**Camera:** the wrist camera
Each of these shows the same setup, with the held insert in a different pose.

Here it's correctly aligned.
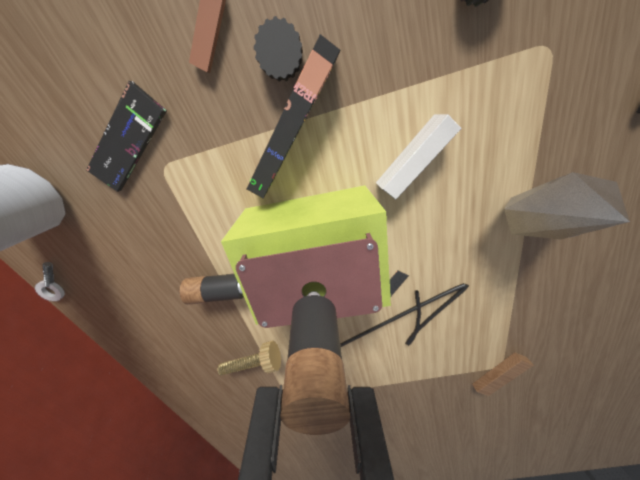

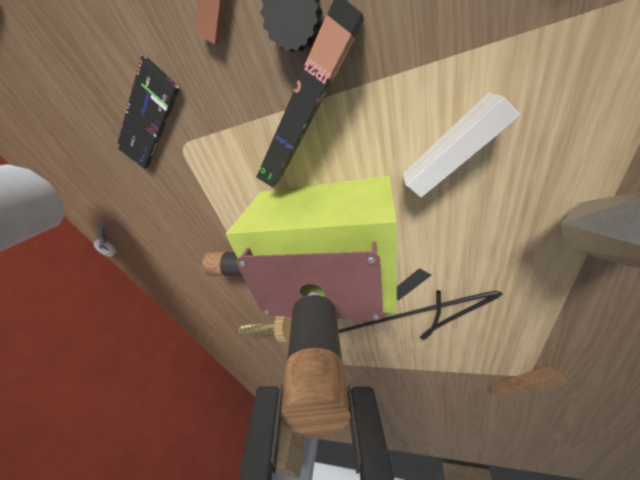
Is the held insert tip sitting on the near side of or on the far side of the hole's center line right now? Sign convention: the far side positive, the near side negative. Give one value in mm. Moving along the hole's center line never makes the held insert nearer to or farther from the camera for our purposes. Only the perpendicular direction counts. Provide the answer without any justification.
-0.3
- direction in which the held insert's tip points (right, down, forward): [0.01, -0.47, 0.88]

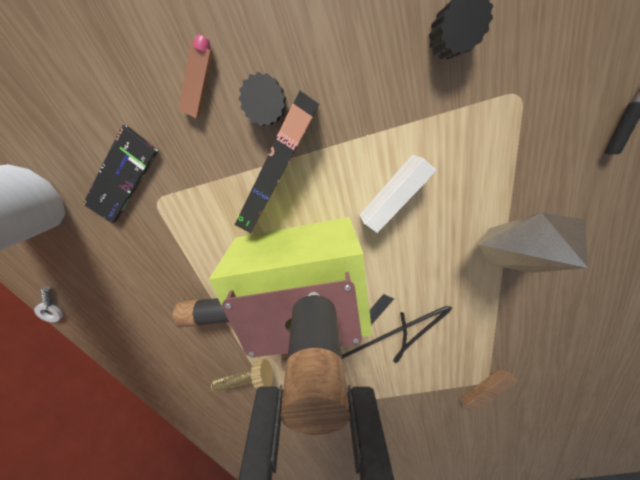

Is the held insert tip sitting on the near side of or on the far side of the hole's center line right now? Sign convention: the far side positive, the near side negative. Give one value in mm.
-31.5
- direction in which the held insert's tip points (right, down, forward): [0.01, -0.47, 0.88]

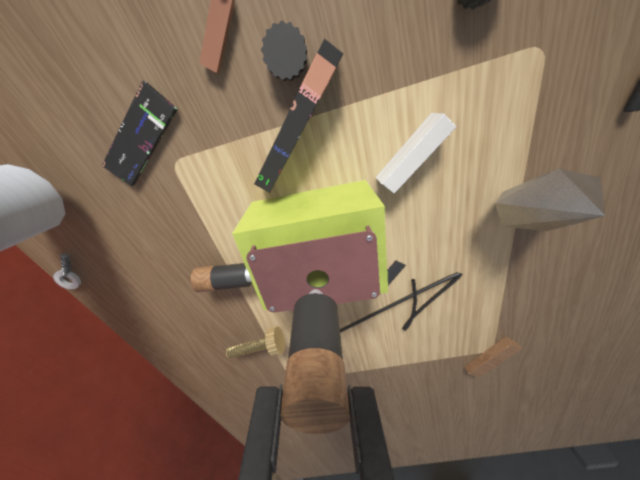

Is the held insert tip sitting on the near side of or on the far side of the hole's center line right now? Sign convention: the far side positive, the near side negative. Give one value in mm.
-5.6
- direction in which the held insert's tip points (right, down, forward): [0.03, -0.50, 0.86]

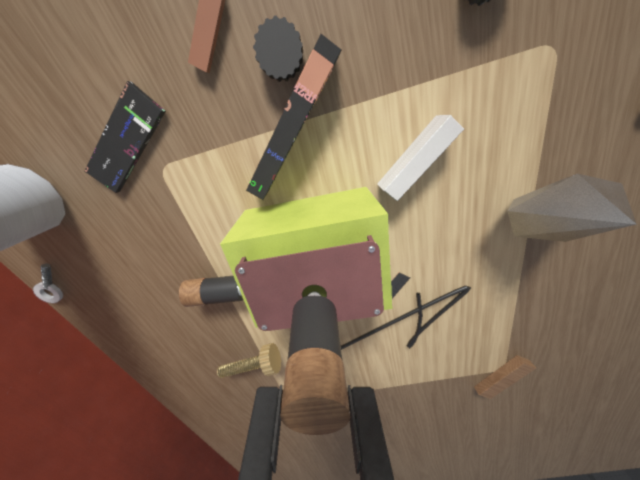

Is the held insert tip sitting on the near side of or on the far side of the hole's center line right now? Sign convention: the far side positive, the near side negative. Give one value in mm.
0.0
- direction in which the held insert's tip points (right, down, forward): [0.01, -0.47, 0.88]

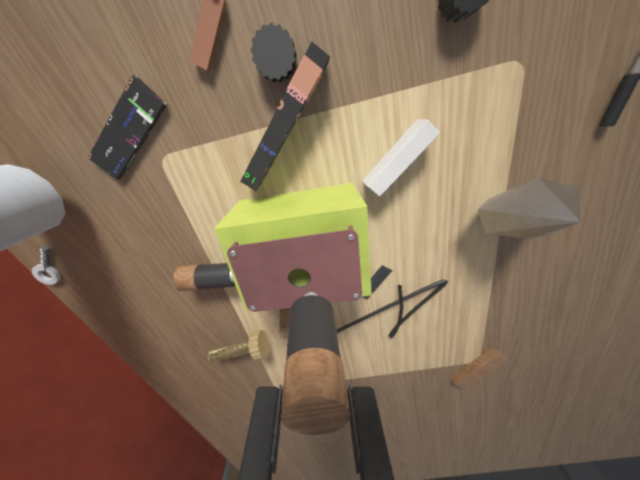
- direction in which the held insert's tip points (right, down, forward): [-0.02, -0.47, 0.88]
